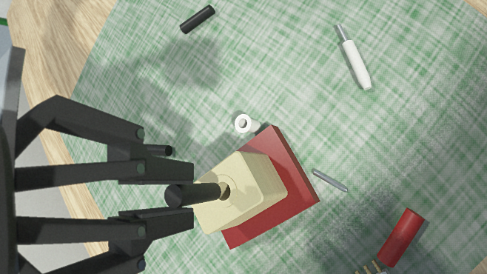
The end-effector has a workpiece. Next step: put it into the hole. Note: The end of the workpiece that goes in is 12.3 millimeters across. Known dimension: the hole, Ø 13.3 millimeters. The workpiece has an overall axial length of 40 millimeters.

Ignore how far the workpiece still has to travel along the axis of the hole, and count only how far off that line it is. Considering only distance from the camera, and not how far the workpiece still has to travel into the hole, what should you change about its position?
Move it farther from the camera

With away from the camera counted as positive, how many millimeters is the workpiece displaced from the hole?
-4 mm

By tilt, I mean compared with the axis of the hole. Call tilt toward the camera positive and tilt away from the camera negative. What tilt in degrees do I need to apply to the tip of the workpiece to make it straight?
+2°

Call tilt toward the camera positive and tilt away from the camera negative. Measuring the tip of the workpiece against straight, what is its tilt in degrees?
-2°
